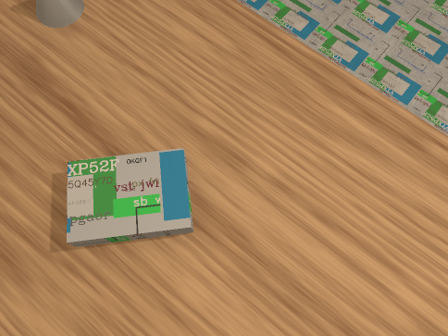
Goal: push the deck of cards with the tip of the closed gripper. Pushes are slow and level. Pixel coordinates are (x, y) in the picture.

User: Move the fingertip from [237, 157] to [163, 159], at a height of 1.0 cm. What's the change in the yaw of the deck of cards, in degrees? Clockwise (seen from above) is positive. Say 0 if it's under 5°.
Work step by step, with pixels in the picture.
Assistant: In the picture, it goes mostly left.
The center of mass is at [130, 197].
The push's line passes above the center of mass.
Pushing left, above the center of mass, turns it counterclockwise.
Answer: -13
